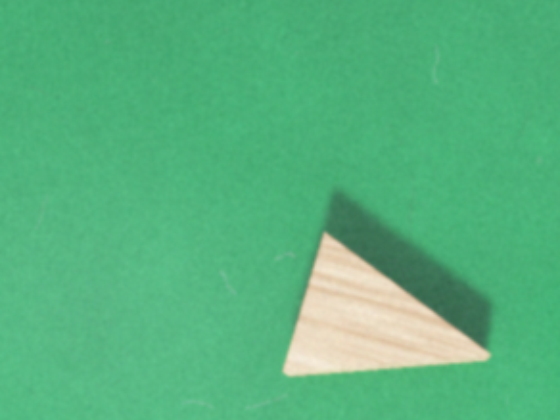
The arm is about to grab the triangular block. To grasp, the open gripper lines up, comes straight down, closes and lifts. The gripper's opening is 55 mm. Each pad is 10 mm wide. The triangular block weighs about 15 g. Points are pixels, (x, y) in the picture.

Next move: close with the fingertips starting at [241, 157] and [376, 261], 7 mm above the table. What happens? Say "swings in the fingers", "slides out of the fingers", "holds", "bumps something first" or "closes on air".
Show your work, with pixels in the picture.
Way in: a finger hits the triangular block at [377, 273].
Answer: bumps something first
